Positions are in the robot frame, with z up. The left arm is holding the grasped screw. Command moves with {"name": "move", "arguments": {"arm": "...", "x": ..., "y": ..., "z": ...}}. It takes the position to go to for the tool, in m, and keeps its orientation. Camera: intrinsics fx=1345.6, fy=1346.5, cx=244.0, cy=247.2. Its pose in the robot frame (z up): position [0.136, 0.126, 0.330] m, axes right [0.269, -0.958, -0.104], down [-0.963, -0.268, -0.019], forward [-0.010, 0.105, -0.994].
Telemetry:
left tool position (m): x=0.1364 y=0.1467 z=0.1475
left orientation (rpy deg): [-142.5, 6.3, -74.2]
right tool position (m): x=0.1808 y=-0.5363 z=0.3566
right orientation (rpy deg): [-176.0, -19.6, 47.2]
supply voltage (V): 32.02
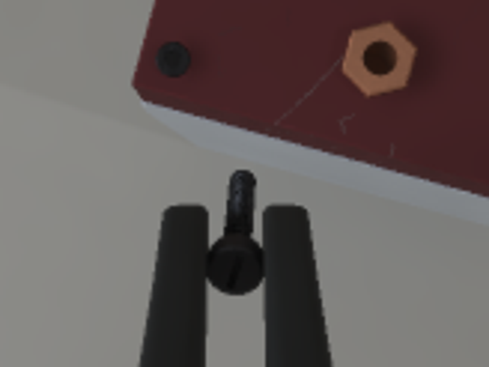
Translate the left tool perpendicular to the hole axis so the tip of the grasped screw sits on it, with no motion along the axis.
{"name": "move", "arguments": {"arm": "left", "x": 0.1613, "y": 0.1312, "z": 0.1457}}
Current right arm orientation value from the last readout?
[-176.0, -19.6, 47.2]
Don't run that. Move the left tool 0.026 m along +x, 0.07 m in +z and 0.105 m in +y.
{"name": "move", "arguments": {"arm": "left", "x": 0.1624, "y": 0.2517, "z": 0.2175}}
